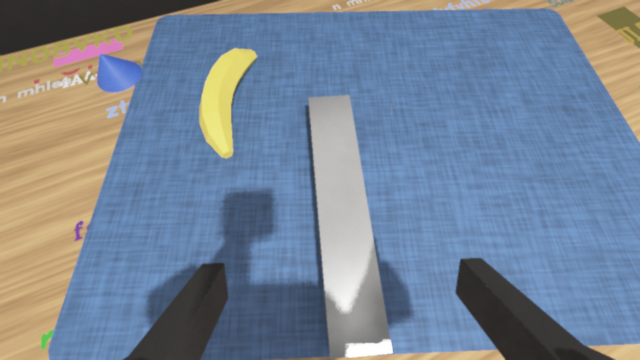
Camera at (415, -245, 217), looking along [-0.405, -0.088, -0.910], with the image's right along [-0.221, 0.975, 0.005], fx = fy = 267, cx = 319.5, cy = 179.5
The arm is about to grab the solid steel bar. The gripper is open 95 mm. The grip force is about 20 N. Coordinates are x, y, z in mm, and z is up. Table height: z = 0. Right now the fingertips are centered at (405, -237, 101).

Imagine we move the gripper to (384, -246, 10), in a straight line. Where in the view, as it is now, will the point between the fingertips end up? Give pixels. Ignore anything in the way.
(325, 256)

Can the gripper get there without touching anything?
Yes.

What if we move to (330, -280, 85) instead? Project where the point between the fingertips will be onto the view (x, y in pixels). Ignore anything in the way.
(292, 132)
